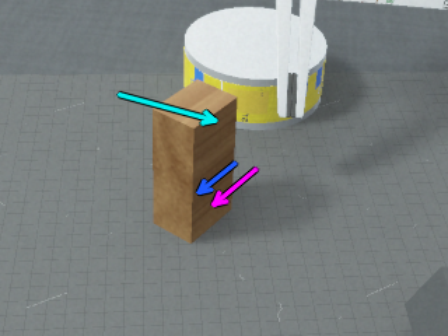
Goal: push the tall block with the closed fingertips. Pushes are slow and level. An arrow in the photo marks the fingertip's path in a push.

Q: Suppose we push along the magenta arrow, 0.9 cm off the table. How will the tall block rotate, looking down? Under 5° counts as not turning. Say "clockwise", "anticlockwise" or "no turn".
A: clockwise
